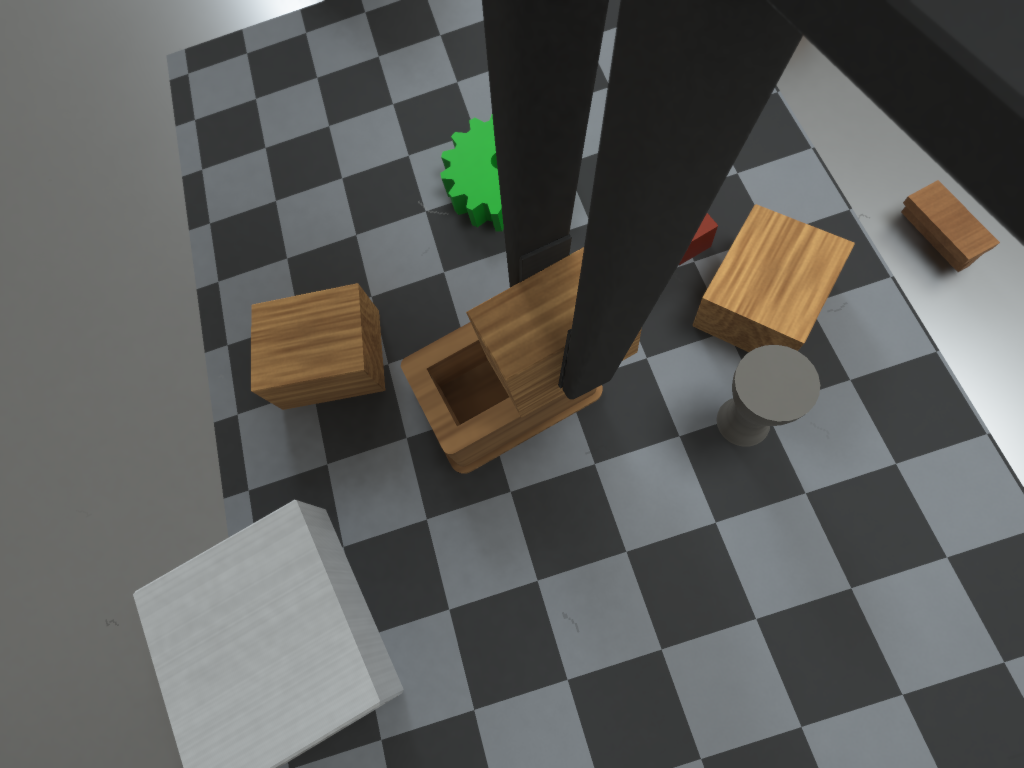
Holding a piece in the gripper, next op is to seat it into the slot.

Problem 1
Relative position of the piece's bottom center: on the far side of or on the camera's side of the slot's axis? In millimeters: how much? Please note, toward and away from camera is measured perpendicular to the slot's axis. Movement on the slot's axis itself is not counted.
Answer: Camera's side, 6.7 mm
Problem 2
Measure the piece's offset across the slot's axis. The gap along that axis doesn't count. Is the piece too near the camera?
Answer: Yes
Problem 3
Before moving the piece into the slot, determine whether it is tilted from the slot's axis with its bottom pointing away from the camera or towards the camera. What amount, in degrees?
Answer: 0°
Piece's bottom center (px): (561,356)
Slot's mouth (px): (496,366)
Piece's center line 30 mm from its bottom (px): (554,310)
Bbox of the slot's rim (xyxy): [426, 309, 568, 426]
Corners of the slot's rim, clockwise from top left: (426,368), (533,309), (568,364), (457,426)
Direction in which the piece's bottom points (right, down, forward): [0.13, 0.32, 0.94]
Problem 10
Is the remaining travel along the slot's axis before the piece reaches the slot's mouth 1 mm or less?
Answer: No
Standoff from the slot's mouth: 10.3 mm
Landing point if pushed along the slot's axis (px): (563,368)
